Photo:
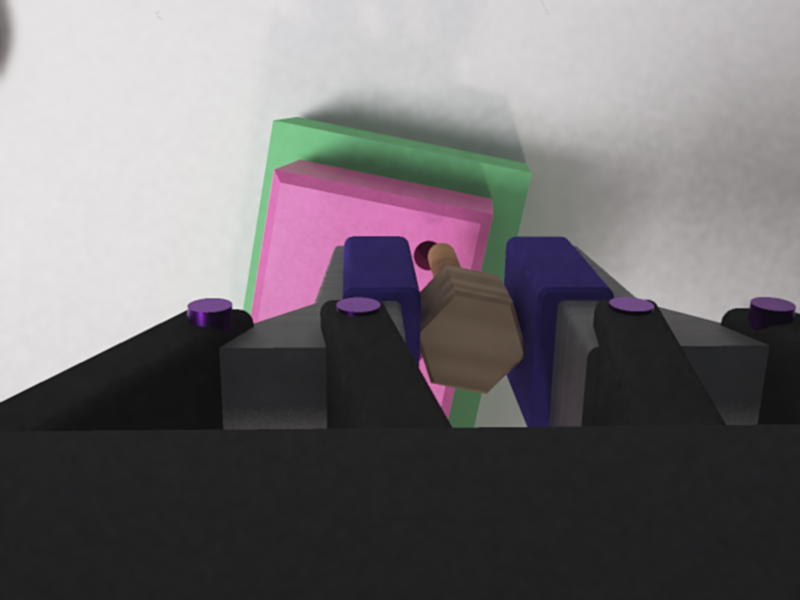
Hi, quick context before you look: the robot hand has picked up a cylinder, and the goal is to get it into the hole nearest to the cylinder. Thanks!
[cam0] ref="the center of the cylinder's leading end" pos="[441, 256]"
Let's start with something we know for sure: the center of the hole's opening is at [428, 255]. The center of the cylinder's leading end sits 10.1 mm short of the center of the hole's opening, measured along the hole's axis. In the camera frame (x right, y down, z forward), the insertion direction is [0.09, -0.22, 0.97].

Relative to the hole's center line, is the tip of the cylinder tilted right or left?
Left
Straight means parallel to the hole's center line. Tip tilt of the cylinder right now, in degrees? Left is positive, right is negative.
+8°
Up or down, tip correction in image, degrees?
Down 6°
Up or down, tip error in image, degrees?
Up 6°
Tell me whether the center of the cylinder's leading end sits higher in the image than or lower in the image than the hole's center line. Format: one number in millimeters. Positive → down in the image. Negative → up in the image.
-1.7
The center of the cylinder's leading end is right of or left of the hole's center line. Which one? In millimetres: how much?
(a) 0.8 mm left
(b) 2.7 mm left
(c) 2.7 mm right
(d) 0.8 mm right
c
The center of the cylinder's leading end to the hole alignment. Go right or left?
Left
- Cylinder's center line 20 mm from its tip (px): [454, 294]
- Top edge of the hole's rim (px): [428, 240]
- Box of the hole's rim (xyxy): [413, 240, 444, 270]
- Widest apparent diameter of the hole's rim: 31 px
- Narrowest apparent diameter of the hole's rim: 30 px
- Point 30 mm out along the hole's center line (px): [416, 292]
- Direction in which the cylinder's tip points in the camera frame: [-0.05, -0.32, 0.95]
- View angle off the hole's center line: 11°
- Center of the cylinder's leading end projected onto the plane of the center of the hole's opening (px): [444, 246]
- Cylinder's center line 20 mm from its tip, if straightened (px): [435, 280]
